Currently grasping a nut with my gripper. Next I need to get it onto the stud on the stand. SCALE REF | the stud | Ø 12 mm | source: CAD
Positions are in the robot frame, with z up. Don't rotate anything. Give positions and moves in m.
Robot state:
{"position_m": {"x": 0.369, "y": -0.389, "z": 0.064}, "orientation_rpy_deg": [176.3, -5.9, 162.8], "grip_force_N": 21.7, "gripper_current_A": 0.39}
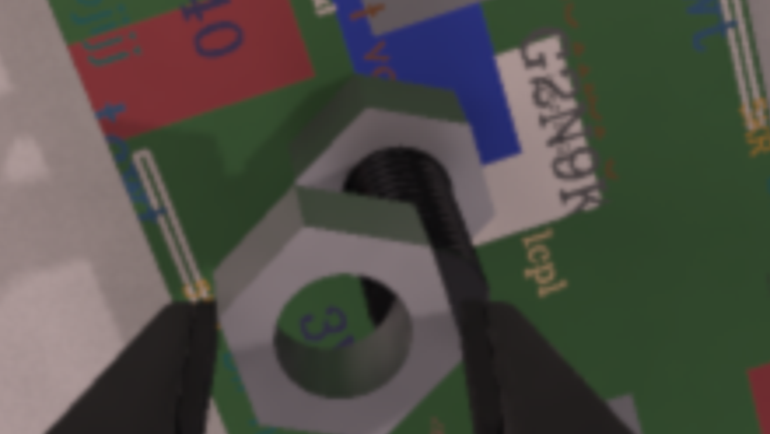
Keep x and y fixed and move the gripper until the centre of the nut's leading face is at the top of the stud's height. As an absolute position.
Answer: {"x": 0.369, "y": -0.389, "z": 0.063}

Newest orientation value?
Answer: [176.3, -5.9, 162.8]
